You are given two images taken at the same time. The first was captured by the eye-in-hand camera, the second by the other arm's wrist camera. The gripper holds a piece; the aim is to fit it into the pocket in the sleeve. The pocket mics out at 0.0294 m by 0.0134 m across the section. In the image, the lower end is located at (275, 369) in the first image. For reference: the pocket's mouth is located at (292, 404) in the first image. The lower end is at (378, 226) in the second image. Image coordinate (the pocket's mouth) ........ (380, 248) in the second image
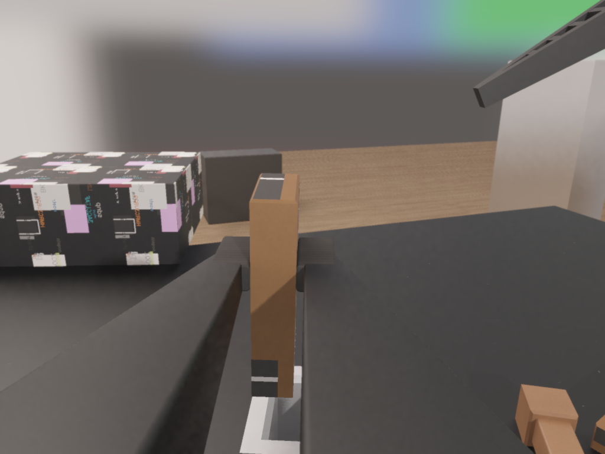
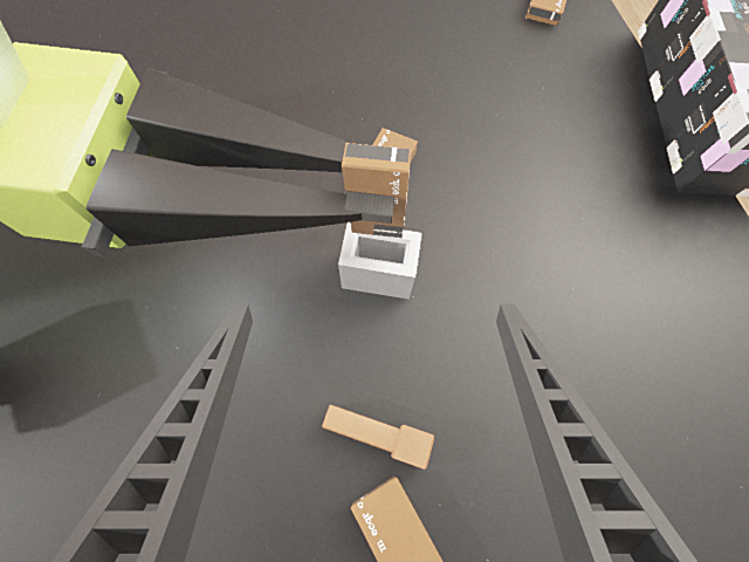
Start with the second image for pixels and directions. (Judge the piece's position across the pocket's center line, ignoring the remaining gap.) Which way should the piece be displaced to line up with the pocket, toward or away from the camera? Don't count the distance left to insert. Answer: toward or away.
toward

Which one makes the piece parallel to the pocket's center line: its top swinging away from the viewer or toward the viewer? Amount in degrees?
1 degree away

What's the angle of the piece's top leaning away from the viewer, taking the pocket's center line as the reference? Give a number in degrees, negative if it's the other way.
-1

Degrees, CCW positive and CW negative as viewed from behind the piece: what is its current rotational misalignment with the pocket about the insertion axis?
2°

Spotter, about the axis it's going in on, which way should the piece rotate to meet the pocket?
Clockwise

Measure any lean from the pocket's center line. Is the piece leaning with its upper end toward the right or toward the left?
Its upper end is leaning toward the left.

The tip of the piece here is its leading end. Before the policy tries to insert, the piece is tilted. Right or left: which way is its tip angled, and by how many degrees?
Right, 2 degrees
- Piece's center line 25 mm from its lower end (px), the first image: (276, 301)
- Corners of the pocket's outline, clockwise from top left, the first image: (277, 377), (313, 379), (311, 437), (268, 435)
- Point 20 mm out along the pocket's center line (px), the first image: (293, 353)
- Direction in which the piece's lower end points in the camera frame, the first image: [-0.03, 0.94, 0.35]
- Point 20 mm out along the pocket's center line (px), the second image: (381, 232)
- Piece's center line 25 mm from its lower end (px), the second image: (377, 202)
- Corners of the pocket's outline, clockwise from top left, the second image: (358, 234), (407, 242), (403, 262), (353, 254)
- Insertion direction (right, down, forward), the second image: [-0.02, 0.37, 0.93]
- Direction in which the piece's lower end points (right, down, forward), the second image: [0.02, 0.36, 0.93]
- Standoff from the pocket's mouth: 16 mm
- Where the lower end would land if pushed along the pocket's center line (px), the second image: (377, 239)
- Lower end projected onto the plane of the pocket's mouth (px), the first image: (275, 409)
